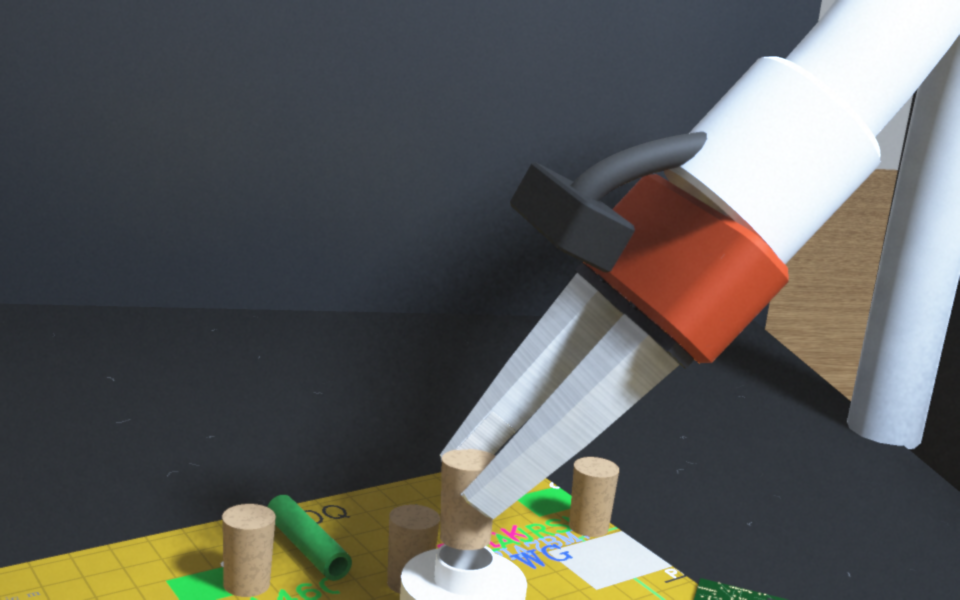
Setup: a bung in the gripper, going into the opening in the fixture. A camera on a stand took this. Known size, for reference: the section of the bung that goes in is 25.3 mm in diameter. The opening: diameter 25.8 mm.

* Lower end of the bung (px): [465, 538]
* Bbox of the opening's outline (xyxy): [439, 542, 493, 570]
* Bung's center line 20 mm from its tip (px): [467, 499]
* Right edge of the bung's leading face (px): [490, 540]
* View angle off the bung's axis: 64 degrees
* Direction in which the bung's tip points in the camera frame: [-0.06, 0.97, 0.24]
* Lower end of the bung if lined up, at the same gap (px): [467, 539]
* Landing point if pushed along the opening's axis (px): [463, 555]
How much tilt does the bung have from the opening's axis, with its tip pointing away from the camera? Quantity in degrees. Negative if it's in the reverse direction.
-4
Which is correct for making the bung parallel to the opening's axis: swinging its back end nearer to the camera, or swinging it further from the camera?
Nearer
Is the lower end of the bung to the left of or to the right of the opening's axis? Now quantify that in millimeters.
Left, 1 mm
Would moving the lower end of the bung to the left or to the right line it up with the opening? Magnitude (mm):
Right, 1 mm
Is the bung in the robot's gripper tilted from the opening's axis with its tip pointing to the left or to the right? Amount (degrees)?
Right, 1 degree
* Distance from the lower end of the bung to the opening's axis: 1 mm
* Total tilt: 4 degrees
